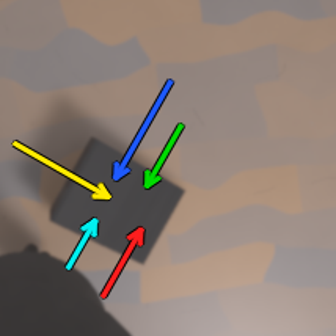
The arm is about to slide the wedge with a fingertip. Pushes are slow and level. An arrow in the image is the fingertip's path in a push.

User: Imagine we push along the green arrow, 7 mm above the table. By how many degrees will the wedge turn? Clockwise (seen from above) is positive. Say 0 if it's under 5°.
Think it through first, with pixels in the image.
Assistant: The push goes from (181, 125) to (146, 186).
In the image, it goes mostly down.
The center of mass is at (105, 195).
The push's line passes right of the center of mass.
Pushing down, right of the center of mass, turns it clockwise.
Answer: 19
